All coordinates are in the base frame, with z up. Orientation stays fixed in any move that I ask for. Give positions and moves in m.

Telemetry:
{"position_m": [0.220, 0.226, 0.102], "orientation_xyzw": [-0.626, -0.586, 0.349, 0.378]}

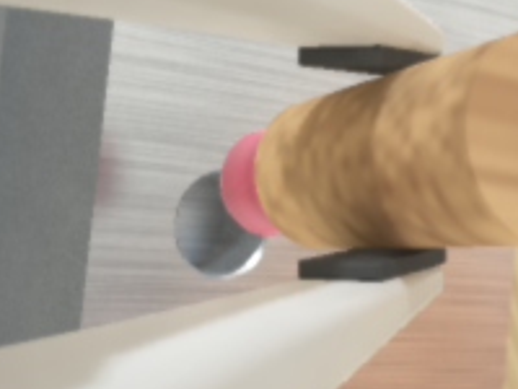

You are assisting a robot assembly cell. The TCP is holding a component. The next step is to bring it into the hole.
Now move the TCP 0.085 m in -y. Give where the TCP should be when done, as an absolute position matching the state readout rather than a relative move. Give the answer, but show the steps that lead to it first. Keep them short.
Now at [0.220, 0.226, 0.102]
Move by [0.000, -0.085, 0.000]
x: 0.220 + 0.000 = 0.220
y: 0.226 - 0.085 = 0.141
z: 0.102 + 0.000 = 0.102
So: [0.220, 0.141, 0.102]

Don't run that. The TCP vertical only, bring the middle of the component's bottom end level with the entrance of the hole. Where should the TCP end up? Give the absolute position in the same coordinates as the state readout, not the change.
[0.220, 0.226, 0.079]

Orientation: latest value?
[-0.626, -0.586, 0.349, 0.378]
